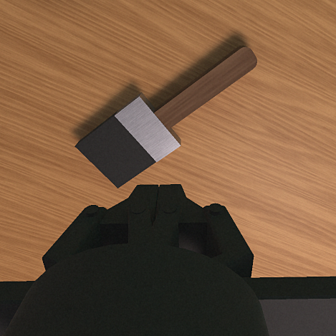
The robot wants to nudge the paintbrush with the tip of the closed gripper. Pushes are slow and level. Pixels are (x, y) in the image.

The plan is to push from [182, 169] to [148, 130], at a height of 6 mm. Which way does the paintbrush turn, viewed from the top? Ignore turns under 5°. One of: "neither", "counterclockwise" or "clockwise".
clockwise
